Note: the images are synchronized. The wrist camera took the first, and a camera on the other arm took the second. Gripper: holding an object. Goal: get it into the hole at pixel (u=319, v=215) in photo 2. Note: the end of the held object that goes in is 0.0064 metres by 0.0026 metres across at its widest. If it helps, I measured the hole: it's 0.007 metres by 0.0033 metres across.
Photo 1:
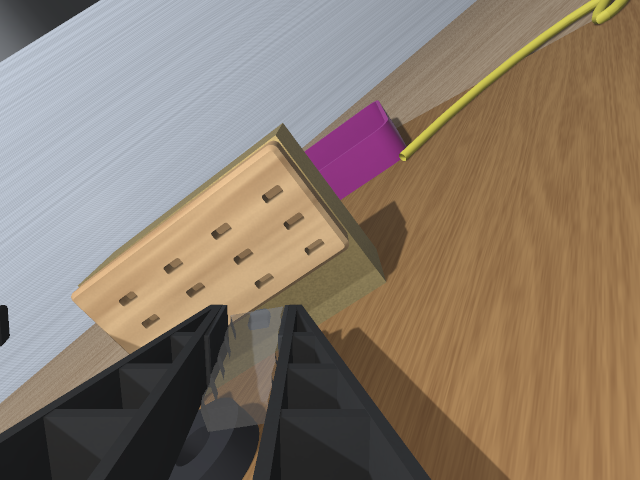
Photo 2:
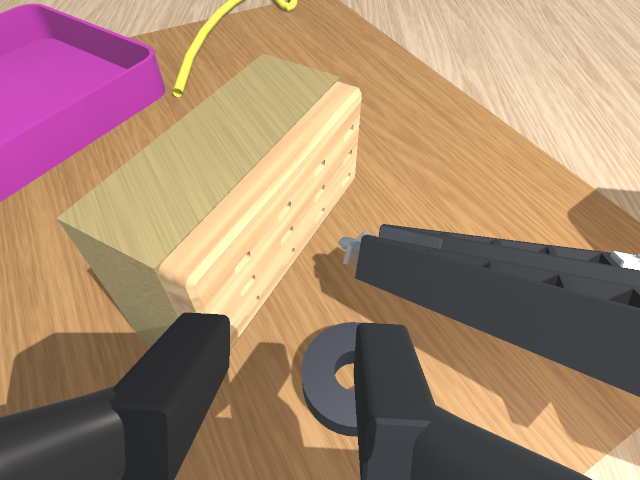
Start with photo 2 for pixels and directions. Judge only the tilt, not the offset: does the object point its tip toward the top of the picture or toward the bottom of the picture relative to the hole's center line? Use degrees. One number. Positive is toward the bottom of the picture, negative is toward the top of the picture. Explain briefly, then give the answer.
Tip at (340, 240)
10 mm back along its center line: (366, 251)
If it were straight, that would be at (366, 251)
The difference has a component of 0.0 px toward the top of the picture
At about 2.85 px/mm, that's 0.0 / 2.85 = 0.0 mm
Its tail end leans asin(0.0 / 10) = 0° that way
Final answer: 0
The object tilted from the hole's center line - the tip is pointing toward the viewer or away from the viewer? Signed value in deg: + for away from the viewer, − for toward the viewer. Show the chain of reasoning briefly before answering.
Tip at (340, 240)
10 mm back along its center line: (366, 251)
If it were straight, that would be at (366, 251)
The difference has a component of 0.0 px away from the viewer
At about 0.57 px/mm, that's 0.0 / 0.57 = 0.0 mm
Its tail end leans asin(0.0 / 10) = 0° that way
Final answer: 0
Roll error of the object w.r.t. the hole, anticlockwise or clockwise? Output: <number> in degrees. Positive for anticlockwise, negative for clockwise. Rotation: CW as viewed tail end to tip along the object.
-25
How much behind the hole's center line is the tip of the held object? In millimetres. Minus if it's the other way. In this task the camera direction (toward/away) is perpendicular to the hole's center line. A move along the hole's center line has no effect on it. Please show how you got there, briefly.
Photo 2: tip at (340, 240), hole at (319, 215)
Photo 1: tip at (261, 311), hole at (264, 281)
Let g be the gap along the axis, d the offset away from photo 2's camera, and s the offset downward in photo 2
s ≈ 5.3 mm
In photo 2 it looks 10.3 mm out along the axis: 0.95 g + 0.32 d - 0.01 s = 10.3
In photo 1 it looks 1.4 mm across the axis (right is positive): 1.0 d - 0.03 s = 1.4
Solving: g = 10.4 mm, d = 1.6 mm
Final answer: 1.6
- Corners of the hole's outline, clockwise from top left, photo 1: (253, 283), (269, 272), (275, 279), (259, 290)
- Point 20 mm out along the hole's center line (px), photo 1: (256, 311)
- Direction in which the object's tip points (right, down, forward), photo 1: [0.00, -0.37, 0.93]
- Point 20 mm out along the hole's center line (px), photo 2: (370, 236)
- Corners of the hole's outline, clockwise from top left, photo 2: (324, 206), (324, 212), (315, 224), (314, 218)
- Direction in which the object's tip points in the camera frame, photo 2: [-0.88, -0.37, 0.29]
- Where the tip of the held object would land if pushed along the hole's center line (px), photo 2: (315, 229)
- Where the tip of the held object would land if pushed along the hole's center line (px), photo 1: (265, 295)
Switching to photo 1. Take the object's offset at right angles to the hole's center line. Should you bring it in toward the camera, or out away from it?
In toward the camera
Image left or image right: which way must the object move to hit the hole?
Image left
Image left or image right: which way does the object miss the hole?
Image right
